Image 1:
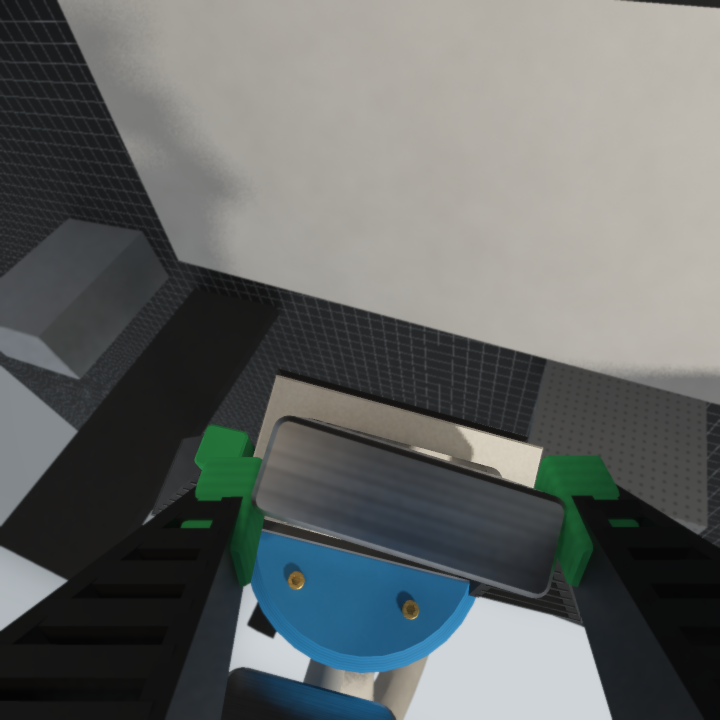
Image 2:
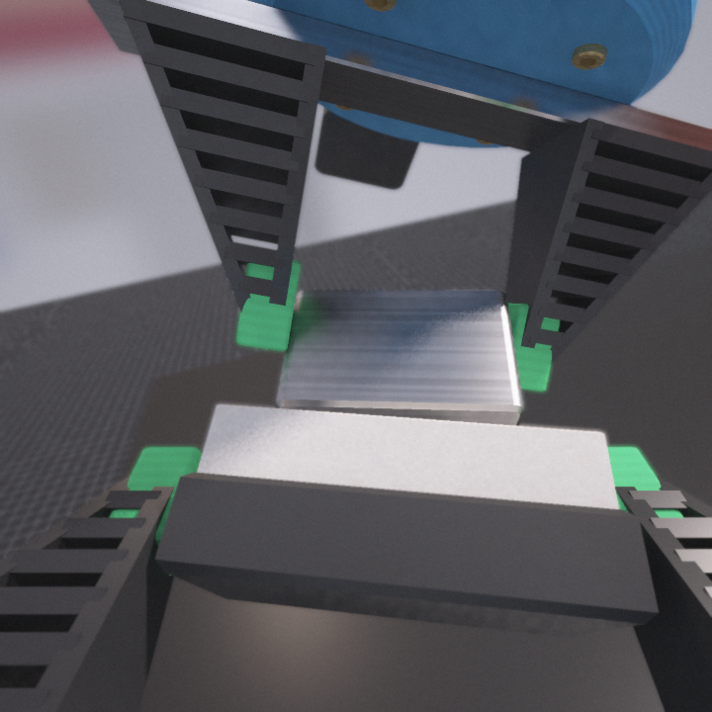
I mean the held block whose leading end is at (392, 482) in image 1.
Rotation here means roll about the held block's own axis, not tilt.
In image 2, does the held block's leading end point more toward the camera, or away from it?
toward

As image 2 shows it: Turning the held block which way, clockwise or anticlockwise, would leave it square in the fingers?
clockwise

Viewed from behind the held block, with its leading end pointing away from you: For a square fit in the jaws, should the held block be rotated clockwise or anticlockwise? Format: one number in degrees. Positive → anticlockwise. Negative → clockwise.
17

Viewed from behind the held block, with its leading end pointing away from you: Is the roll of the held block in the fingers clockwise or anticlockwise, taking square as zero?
clockwise

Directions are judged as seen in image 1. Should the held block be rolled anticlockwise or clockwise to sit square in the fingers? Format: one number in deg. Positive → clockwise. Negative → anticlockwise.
-17
